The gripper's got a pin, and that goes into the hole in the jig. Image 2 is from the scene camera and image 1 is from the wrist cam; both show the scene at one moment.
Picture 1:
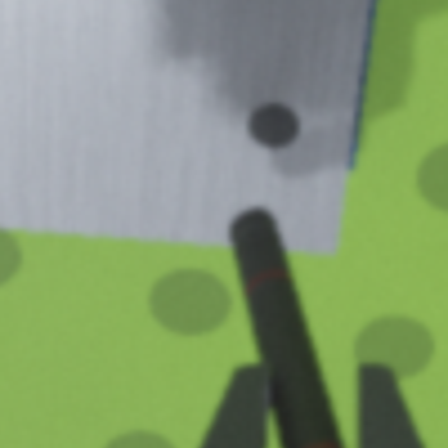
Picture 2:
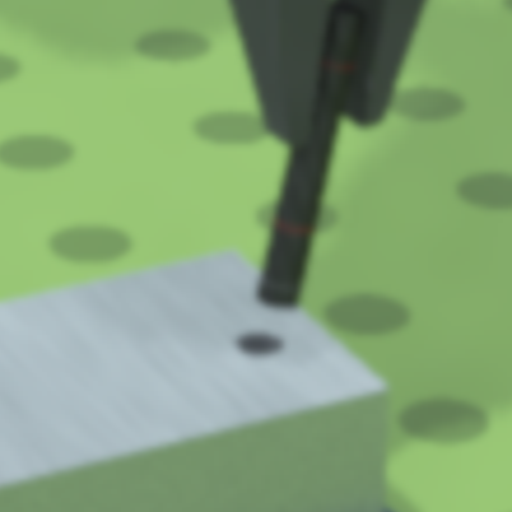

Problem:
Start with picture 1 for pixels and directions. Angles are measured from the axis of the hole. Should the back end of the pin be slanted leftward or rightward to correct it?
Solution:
It should be slanted leftward.

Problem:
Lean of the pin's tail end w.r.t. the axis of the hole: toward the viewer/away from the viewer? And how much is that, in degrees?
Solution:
toward, 1.5 degrees

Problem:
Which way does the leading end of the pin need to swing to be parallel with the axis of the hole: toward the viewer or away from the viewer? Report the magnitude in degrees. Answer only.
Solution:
toward, 1.5 degrees

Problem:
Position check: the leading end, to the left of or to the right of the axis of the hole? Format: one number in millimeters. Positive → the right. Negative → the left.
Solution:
-1.3

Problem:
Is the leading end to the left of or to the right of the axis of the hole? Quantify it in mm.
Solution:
left, 1.3 mm

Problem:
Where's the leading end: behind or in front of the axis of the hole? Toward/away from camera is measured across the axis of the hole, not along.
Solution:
behind

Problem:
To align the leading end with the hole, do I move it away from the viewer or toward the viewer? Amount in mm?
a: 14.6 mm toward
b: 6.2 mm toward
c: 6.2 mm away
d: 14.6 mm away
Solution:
b
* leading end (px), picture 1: [253, 228]
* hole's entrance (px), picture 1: [273, 126]
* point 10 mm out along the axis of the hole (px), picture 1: [269, 185]
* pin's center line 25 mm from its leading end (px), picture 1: [306, 426]
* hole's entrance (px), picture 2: [259, 344]
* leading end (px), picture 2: [276, 301]
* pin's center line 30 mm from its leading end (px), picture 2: [333, 55]
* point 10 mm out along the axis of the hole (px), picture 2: [260, 268]
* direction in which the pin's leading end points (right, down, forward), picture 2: [-0.21, 0.89, 0.40]
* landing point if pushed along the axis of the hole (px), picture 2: [275, 369]
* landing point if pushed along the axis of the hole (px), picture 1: [257, 173]

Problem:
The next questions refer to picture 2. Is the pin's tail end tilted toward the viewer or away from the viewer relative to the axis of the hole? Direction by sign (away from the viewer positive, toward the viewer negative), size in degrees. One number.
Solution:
8.2

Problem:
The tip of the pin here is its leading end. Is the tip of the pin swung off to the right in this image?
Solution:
No.
